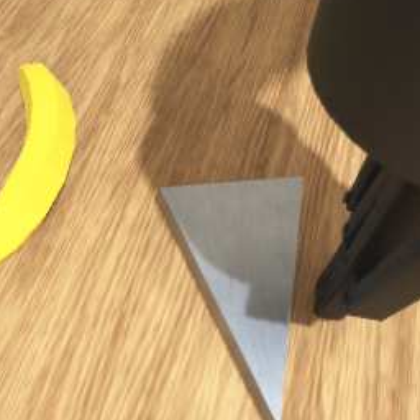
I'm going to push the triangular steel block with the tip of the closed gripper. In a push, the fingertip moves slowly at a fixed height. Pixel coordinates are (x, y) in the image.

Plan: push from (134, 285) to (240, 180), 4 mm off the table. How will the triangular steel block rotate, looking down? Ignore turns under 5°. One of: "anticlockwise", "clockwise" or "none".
clockwise
